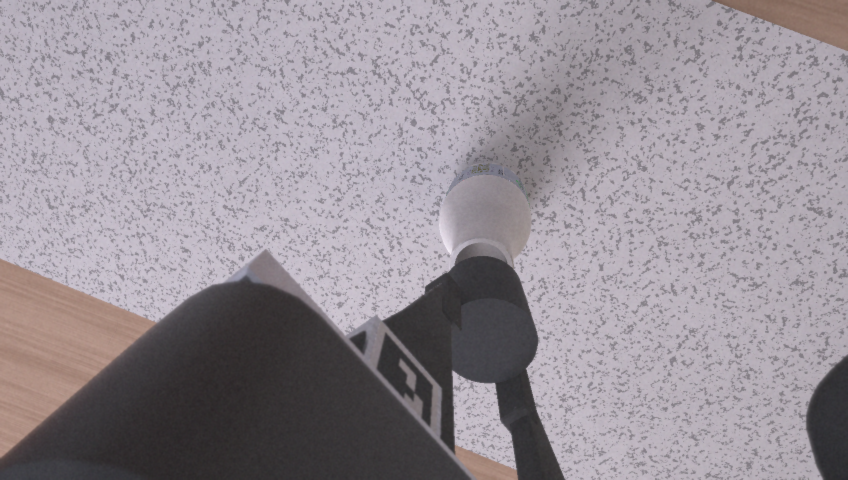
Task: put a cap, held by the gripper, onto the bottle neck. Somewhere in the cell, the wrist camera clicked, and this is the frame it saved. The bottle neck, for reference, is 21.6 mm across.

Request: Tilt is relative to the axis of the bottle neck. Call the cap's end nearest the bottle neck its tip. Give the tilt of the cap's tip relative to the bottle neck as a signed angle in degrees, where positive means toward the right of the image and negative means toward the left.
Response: -5°

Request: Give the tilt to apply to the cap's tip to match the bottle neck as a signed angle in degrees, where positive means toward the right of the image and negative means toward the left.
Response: +5°

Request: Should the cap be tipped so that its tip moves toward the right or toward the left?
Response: Its tip should move toward the right.

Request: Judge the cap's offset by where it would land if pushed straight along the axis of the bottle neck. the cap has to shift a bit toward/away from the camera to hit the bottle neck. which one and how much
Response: toward, 3.9 mm

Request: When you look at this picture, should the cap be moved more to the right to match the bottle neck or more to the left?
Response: left

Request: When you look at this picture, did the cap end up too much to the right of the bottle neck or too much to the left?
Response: right

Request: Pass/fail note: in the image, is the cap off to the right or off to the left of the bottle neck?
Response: Off to the right
